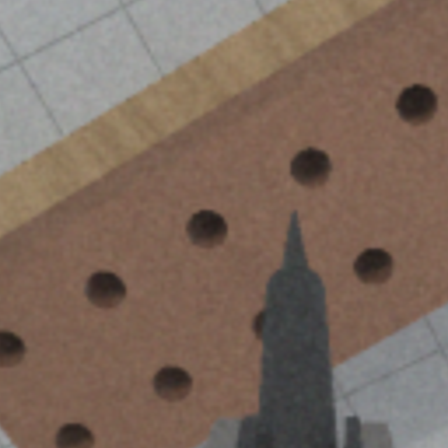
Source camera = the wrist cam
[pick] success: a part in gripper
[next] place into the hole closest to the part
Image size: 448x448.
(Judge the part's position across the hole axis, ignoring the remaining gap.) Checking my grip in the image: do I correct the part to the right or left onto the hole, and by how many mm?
Right, 3 mm

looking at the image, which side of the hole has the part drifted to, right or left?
left

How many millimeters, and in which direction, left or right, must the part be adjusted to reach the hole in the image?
3 mm, right

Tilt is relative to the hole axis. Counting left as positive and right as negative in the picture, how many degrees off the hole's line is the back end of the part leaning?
-2°
